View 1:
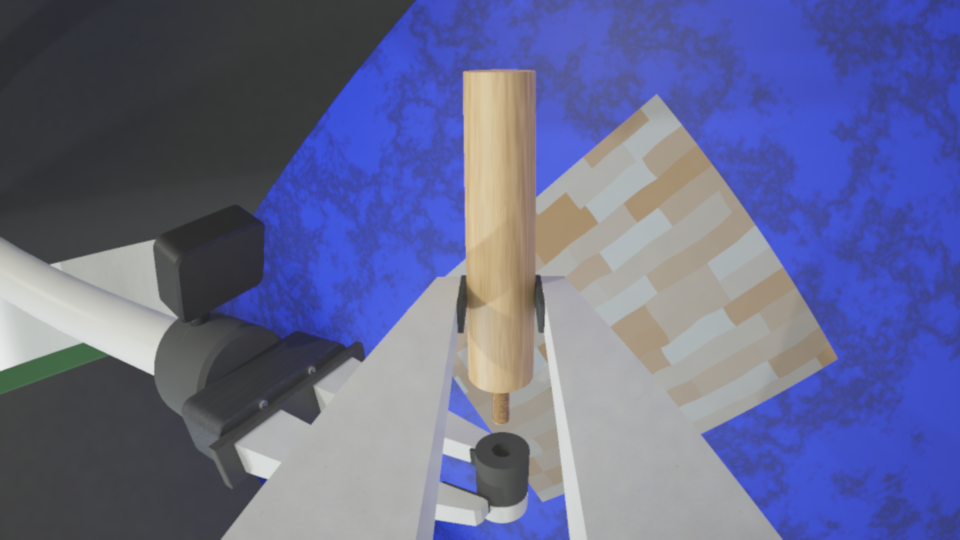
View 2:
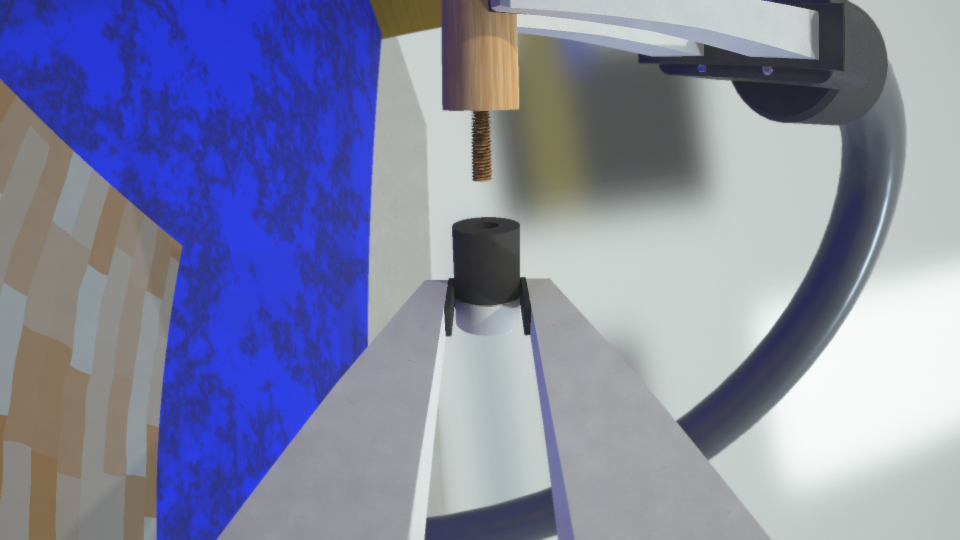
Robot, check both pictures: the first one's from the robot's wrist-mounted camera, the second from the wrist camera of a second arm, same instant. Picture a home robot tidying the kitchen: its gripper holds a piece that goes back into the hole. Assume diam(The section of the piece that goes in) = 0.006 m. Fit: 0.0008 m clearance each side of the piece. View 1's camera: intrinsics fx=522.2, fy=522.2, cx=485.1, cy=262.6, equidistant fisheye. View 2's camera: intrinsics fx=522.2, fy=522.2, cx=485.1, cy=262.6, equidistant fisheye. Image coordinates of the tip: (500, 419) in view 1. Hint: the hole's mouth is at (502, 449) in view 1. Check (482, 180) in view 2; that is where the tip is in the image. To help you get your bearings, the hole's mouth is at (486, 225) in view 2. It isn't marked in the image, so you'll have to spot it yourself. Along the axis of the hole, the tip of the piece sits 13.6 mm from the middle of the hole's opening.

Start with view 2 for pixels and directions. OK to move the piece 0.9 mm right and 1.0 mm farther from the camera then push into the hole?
Yes. It's already straight, so go ahead.
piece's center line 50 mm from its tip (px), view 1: (500, 293)
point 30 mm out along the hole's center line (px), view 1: (502, 384)
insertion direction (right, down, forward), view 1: [0.02, 0.92, 0.39]
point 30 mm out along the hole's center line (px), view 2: (484, 122)
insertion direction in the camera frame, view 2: [0.02, 0.95, 0.33]
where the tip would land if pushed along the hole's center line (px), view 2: (483, 226)
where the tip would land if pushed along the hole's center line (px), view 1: (501, 447)
